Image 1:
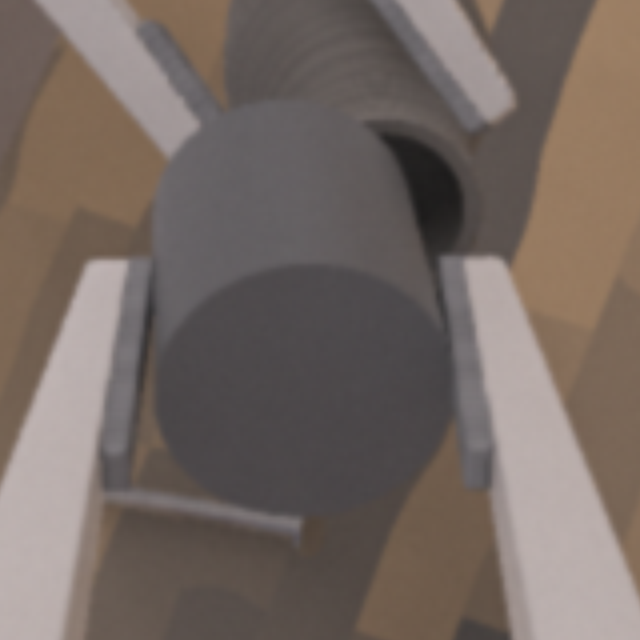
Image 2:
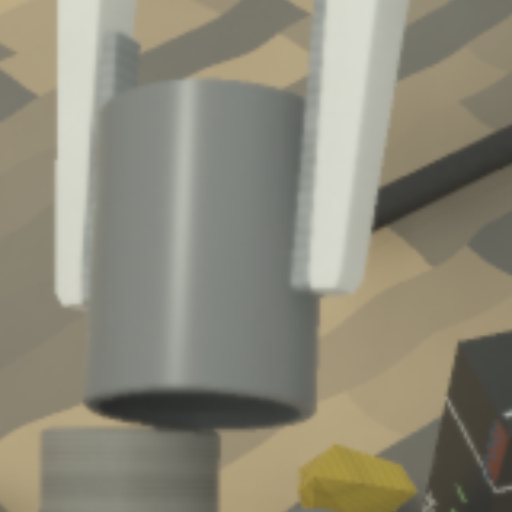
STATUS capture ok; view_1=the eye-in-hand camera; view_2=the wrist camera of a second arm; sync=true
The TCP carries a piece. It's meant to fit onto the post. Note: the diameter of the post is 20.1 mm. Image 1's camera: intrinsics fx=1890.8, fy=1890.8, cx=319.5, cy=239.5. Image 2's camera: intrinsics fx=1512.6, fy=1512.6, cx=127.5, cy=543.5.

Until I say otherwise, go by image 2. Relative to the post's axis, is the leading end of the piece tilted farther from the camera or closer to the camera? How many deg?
7° closer
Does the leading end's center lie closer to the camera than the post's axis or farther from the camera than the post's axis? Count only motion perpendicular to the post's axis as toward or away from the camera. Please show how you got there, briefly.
Image 2: leading end at (199,411), post at (130,430)
Image 1: leading end at (281,215), post at (381,212)
Let g be the gap along the axis, d the offset away from image 2's camera, and s the offset to the right in image 2
s ≈ 7.5 mm
In image 2 it looks 2.2 mm out along the axis: 1.0 g - 0.04 d = 2.2
In image 1 it looks -1.3 mm out along the axis: 0.37 g + 0.82 d + 0.43 s = -1.3
Solving: g = 1.9 mm, d = -6.4 mm
Answer: Closer
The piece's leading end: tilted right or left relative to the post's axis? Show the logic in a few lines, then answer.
Leading end at (199,411)
30 mm back along its center line: (211,139)
If it were straight, that would be at (204,129)
The difference has a component of 7.8 px right
At about 9.29 px/mm, that's 7.8 / 9.29 = 0.8 mm
Its back end leans asin(0.8 / 30) = 2° that way, so its leading end points left
Answer: Left
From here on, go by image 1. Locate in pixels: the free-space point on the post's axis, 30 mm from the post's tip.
(402,343)
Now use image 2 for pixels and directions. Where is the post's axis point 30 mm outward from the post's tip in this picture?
(134,159)
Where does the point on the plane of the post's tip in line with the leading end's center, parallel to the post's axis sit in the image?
(198,429)
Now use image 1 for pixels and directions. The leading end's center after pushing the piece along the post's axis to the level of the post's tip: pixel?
(281,207)
